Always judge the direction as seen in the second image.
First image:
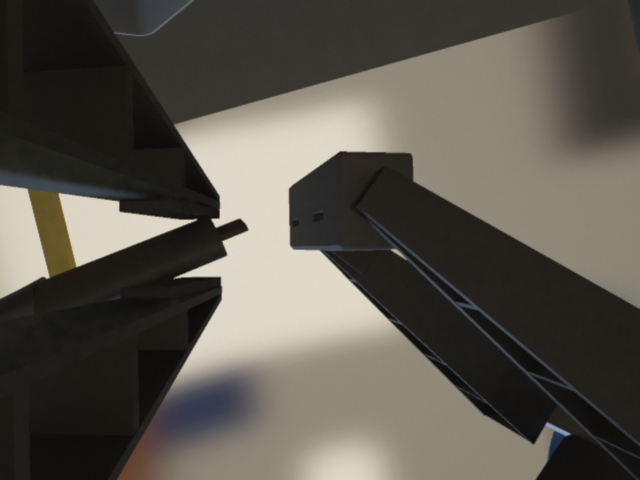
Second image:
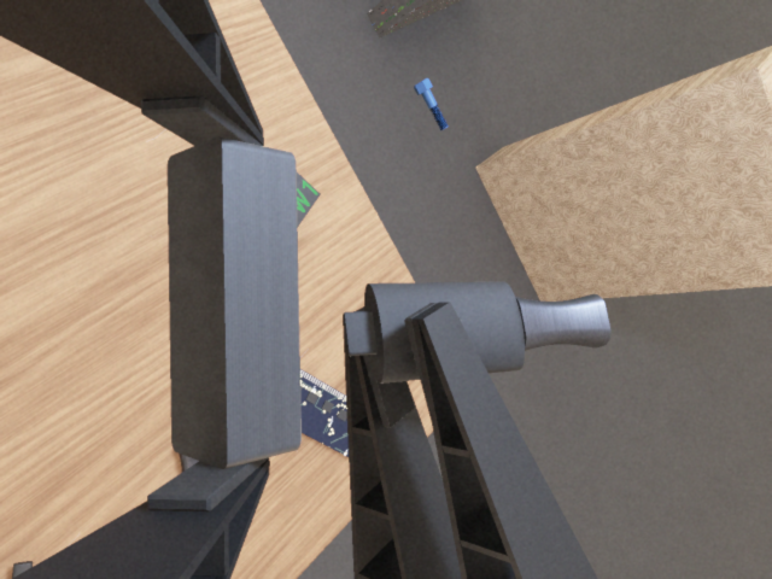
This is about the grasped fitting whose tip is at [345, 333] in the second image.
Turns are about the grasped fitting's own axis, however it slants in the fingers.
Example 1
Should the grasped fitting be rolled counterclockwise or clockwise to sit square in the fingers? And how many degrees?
Clockwise, 15°
